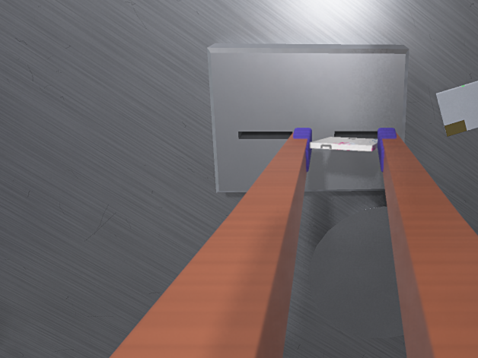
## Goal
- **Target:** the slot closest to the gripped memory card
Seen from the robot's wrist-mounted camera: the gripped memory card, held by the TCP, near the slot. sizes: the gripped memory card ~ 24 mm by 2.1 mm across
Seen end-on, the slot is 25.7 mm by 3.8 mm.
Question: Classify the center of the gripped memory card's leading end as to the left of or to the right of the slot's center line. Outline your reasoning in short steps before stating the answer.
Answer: Leading end at (356, 140), slot at (360, 134)
Gap along the axis ≈ 14.0 mm
Pushed straight in, it lands at (353, 129)
Its miss has a component of 5.7 px to the left
Scale that way ≈ 2.07 px/mm
Offset = 5.7 / 2.07 = 2.8 mm
Final answer: Left

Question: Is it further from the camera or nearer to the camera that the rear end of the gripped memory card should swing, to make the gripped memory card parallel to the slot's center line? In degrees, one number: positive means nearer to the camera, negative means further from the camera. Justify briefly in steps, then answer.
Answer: Leading end at (356, 140)
30 mm back along its center line: (341, 146)
If it were straight, that would be at (362, 169)
The difference has a component of 24.7 px nearer to the camera
At about 2.45 px/mm, that's 24.7 / 2.45 = 10.1 mm
Its rear end leans asin(10.1 / 30) = 20° that way, so its leading end points further from the camera
Final answer: -20
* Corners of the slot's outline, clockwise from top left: (334, 131), (387, 131), (387, 138), (334, 138)
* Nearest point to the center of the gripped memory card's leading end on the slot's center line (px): (363, 146)
